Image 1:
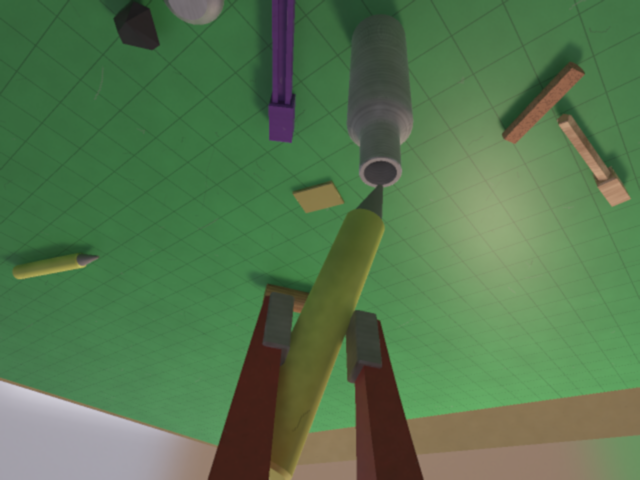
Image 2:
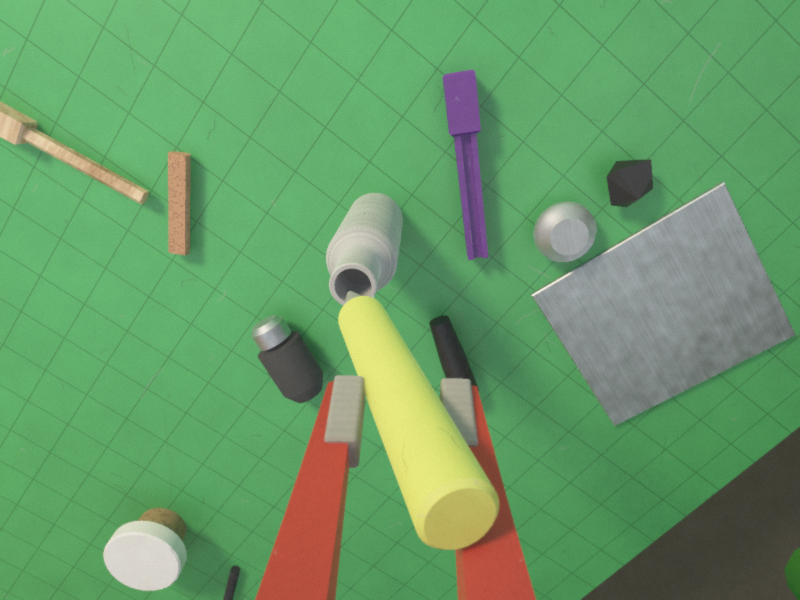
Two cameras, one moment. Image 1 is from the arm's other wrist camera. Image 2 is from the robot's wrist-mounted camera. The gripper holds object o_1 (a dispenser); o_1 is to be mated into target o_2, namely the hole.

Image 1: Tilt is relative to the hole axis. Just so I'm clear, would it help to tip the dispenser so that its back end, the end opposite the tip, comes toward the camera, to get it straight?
No

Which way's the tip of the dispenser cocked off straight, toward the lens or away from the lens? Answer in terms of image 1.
Away

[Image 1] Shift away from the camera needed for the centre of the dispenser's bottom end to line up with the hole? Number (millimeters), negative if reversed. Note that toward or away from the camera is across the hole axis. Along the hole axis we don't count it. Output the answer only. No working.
0.1
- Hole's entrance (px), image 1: [380, 173]
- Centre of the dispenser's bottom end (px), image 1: [380, 186]
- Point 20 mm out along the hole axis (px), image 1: [380, 214]
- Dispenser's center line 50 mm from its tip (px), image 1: [334, 295]
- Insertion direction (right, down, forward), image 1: [0.08, -0.79, 0.61]
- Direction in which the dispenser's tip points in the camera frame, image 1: [0.35, -0.70, 0.63]
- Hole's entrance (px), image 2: [352, 286]
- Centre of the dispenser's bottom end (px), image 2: [350, 294]
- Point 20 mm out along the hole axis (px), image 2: [344, 309]
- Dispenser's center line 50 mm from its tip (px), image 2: [386, 368]
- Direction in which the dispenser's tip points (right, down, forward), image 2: [-0.25, -0.35, 0.90]
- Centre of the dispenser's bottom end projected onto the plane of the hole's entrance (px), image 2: [353, 286]
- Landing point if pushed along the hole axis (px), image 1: [380, 173]

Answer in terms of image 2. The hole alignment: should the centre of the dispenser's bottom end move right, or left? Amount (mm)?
Left, 0.1 mm
